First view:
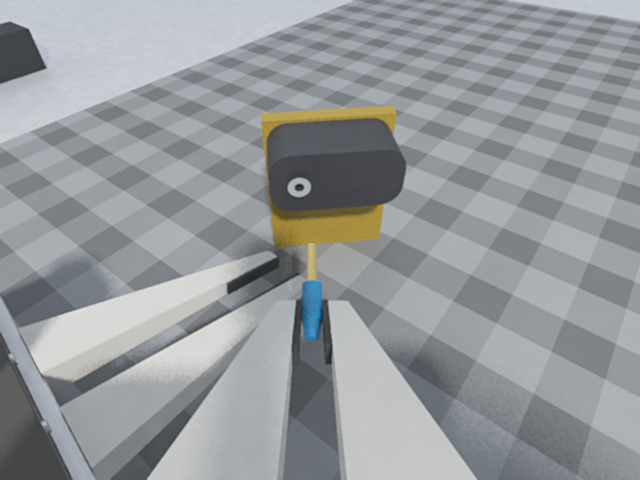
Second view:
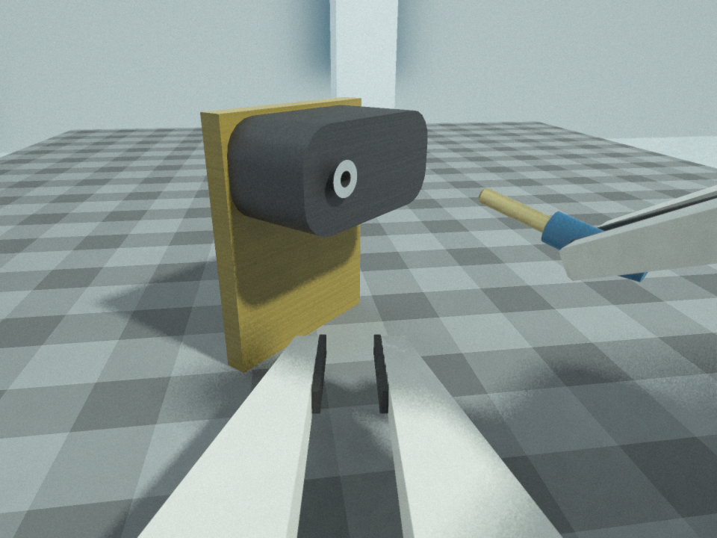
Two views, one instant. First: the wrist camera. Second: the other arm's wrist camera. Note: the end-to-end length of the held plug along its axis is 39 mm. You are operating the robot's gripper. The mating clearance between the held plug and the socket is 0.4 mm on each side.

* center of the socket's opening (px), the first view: [299, 187]
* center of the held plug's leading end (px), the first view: [312, 244]
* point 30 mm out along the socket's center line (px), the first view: [305, 230]
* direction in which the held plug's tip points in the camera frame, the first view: [0.00, -0.84, 0.54]
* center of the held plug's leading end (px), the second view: [482, 194]
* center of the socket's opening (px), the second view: [345, 179]
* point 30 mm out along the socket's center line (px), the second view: [439, 196]
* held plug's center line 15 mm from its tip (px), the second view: [538, 221]
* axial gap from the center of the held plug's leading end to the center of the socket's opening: 40.3 mm
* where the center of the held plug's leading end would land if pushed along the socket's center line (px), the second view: [349, 172]
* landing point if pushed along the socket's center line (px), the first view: [302, 184]

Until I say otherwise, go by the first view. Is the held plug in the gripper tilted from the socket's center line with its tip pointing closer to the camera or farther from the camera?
closer

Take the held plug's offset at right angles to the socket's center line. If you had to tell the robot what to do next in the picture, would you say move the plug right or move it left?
I'd say move it left.

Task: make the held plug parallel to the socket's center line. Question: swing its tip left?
yes

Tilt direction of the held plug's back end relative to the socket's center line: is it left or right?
left

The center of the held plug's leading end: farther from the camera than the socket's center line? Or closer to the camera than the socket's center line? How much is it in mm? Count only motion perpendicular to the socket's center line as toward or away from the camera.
1.6 mm closer

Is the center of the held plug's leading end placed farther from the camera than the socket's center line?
no

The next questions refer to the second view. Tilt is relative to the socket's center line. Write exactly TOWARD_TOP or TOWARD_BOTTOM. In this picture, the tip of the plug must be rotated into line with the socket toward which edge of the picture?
TOWARD_BOTTOM

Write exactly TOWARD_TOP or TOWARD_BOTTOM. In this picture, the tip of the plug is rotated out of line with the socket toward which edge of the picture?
TOWARD_TOP
